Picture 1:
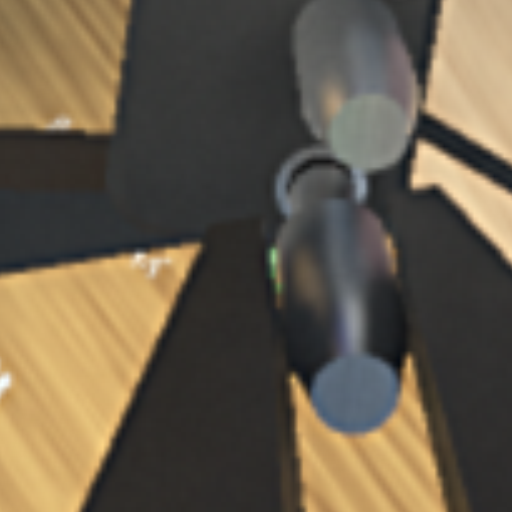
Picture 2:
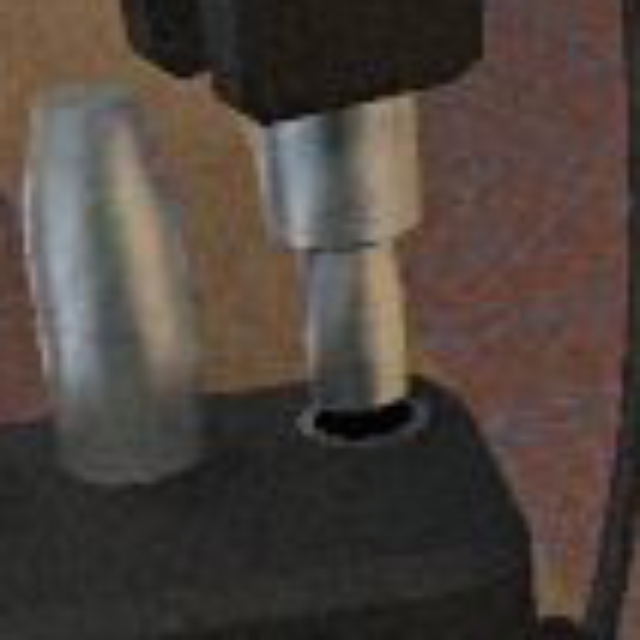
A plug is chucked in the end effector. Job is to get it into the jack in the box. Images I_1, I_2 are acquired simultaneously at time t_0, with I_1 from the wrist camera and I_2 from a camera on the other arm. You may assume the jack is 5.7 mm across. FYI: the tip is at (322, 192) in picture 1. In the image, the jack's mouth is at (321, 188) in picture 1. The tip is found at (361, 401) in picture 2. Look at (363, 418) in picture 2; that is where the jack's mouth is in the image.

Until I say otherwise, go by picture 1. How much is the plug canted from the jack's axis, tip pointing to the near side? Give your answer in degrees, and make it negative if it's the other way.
0
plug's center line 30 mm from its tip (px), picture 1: (353, 379)
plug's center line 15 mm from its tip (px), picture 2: (336, 149)
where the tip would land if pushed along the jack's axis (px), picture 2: (363, 417)
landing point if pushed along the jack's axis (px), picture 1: (321, 187)

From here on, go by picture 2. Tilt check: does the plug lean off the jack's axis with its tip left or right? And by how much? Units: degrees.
0°
